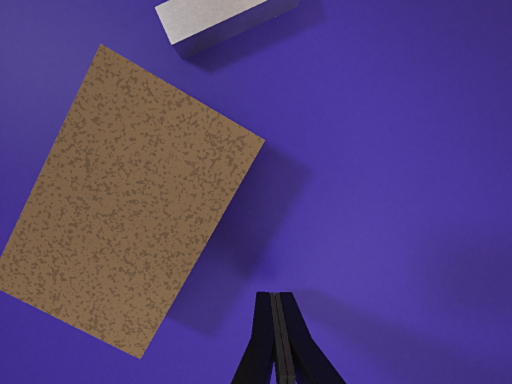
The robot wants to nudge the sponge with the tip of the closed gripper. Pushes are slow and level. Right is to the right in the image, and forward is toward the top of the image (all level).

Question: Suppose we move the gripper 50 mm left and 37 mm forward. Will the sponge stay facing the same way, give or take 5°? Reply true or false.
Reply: true
